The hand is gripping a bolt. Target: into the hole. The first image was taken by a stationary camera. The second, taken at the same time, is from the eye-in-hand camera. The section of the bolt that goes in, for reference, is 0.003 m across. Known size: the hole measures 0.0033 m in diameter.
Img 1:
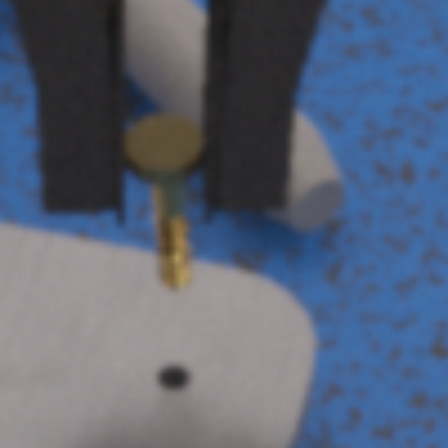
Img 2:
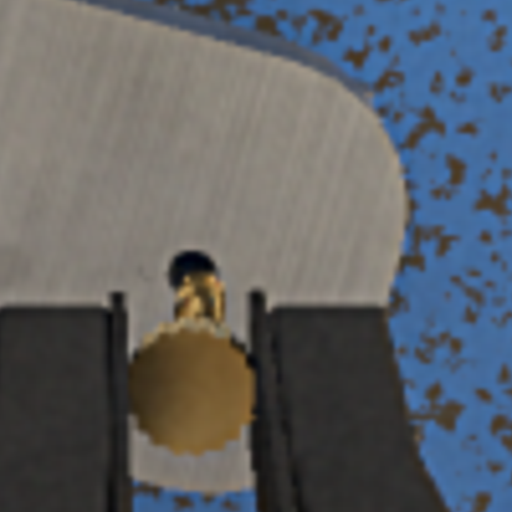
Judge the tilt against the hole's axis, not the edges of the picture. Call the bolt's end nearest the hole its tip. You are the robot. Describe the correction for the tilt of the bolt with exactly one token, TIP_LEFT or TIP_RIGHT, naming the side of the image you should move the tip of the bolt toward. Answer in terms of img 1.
TIP_LEFT
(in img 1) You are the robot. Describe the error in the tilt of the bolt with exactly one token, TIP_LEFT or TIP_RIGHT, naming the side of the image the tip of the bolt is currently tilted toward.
TIP_RIGHT
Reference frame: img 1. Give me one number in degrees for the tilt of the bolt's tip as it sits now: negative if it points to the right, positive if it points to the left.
-4°
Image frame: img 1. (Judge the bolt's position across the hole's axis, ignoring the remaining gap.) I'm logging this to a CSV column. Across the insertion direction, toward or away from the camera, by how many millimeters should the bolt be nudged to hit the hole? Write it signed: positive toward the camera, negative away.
2
